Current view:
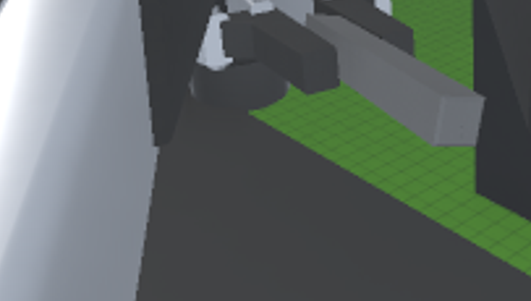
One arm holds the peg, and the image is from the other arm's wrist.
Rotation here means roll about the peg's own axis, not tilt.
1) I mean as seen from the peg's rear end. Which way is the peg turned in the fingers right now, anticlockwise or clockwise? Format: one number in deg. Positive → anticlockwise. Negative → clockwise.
16.2
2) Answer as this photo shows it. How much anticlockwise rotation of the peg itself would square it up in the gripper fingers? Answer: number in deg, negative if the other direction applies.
16.2
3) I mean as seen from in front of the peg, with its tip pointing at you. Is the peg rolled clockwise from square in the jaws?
yes
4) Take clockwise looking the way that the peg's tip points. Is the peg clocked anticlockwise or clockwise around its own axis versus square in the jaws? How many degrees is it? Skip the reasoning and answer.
16.2° anticlockwise
